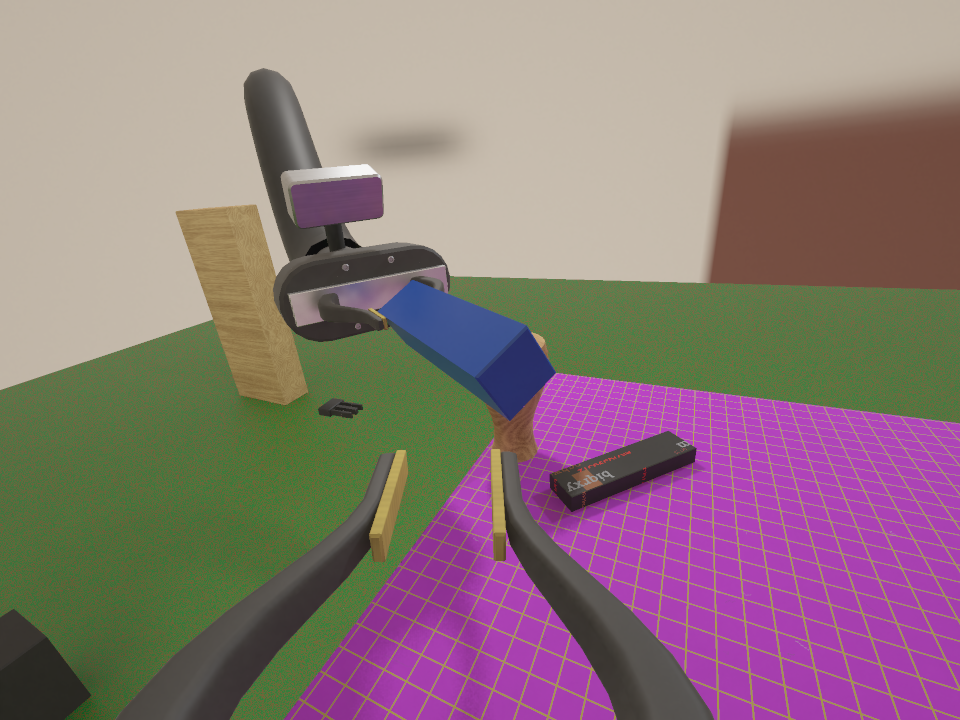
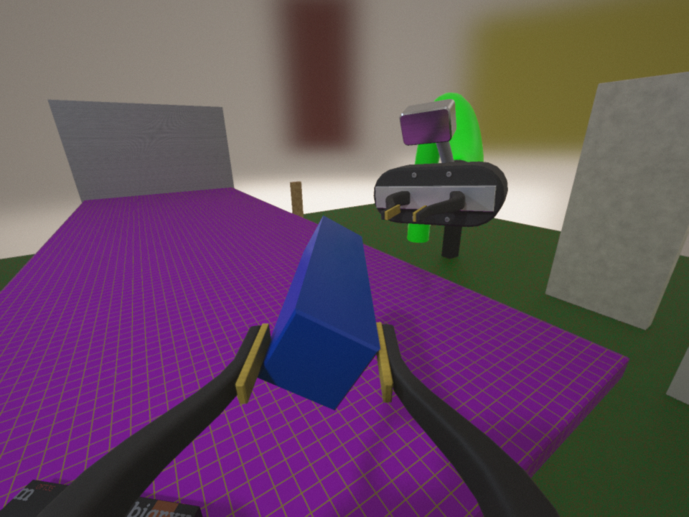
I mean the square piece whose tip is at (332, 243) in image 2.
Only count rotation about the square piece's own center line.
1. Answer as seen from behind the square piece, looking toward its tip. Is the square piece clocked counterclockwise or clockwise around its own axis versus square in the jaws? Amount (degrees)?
Clockwise, 30.3 degrees
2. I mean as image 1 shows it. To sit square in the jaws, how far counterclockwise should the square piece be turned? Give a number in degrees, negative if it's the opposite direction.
-30.3
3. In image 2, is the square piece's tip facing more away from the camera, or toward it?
Away
